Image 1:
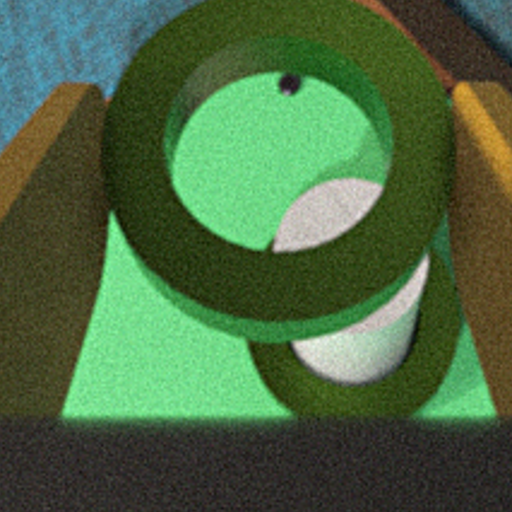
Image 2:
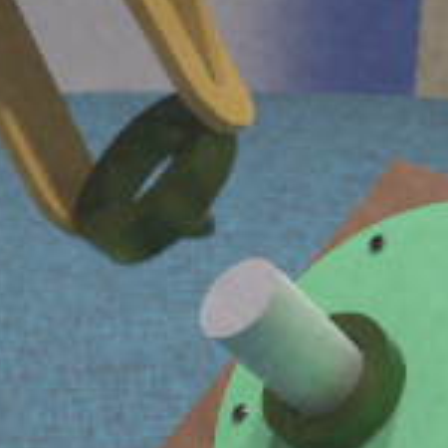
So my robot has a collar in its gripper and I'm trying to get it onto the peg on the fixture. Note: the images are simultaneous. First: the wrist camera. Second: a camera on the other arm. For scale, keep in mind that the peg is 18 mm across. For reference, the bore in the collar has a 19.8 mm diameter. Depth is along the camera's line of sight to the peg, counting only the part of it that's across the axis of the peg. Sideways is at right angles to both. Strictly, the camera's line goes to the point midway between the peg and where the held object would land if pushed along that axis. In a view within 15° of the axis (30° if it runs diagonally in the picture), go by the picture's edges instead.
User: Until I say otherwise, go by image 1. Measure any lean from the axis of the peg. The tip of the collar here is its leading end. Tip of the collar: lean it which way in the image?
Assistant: Right

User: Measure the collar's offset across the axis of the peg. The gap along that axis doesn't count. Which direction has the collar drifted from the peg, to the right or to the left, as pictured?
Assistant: It has drifted to the left.
